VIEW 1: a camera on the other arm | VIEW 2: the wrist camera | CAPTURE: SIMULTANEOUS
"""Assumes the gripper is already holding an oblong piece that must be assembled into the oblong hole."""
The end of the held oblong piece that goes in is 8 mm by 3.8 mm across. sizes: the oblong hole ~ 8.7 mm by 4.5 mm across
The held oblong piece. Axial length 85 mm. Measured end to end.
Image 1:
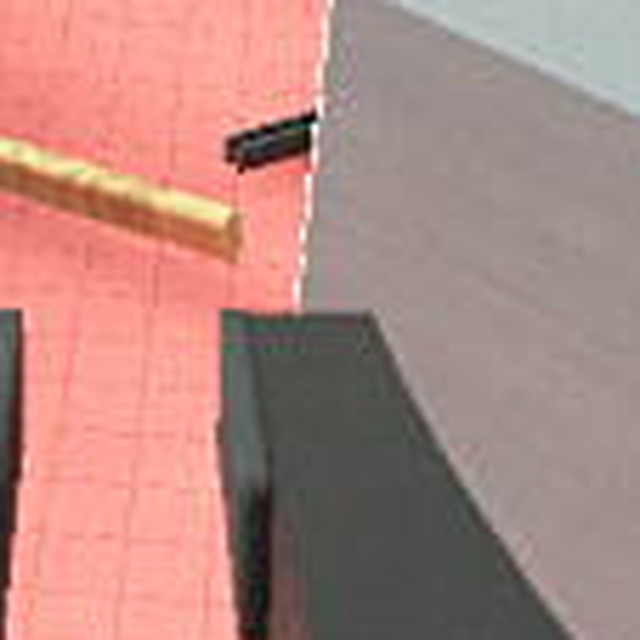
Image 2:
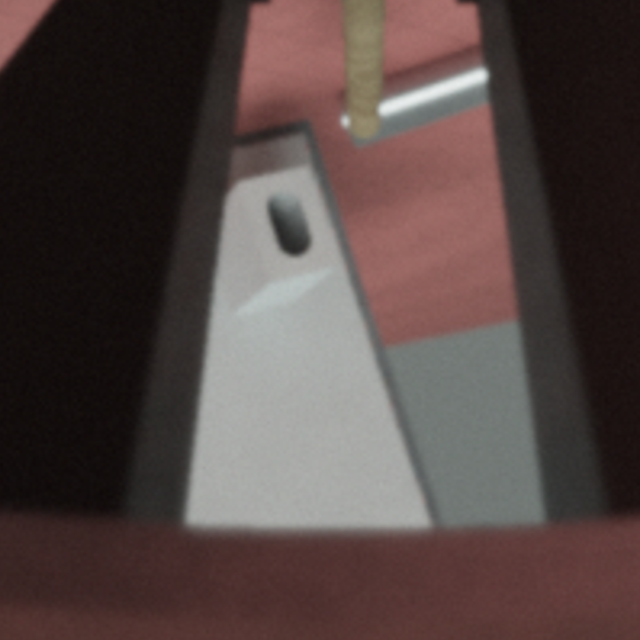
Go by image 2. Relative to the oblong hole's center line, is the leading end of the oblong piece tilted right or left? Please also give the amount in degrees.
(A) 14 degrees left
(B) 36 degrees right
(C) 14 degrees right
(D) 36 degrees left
C

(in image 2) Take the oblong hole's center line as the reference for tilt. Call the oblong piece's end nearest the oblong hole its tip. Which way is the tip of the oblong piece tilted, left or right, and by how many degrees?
Right, 14 degrees

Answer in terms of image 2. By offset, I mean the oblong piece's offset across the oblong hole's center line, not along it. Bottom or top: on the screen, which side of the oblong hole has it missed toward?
top

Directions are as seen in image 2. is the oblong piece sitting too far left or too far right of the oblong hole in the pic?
too far right

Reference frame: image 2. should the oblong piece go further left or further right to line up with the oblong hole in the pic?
further left

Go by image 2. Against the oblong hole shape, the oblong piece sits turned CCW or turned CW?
CW

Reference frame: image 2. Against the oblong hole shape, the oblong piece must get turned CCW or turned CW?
CCW

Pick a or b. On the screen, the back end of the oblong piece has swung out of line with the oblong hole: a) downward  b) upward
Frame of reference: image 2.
a

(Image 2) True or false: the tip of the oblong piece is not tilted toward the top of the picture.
False
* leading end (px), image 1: (233,236)
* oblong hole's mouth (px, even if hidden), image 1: (336,277)
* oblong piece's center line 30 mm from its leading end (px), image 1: (21,170)
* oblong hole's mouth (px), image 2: (289,223)
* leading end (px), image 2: (363,104)
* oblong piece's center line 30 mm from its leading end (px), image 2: (363,21)
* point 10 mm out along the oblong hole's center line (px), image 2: (306,206)
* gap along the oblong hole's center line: 21 mm
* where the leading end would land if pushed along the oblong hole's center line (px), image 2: (322,151)
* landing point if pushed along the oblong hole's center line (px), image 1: (369,312)

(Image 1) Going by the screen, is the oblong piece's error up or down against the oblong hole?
The error is down on the screen.

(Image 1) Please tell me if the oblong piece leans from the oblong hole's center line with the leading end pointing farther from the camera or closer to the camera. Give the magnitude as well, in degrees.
farther, 9 degrees

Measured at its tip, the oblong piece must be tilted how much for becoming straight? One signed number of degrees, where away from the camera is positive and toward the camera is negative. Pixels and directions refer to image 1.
-9°
